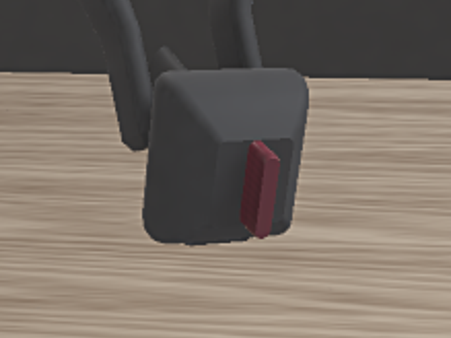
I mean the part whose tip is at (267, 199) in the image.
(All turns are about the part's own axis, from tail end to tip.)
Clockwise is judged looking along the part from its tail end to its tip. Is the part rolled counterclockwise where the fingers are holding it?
Yes
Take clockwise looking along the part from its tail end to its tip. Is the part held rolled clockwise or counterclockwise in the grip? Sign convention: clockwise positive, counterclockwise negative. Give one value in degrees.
-7
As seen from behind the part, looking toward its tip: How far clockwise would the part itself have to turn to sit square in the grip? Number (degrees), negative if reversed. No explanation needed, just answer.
7
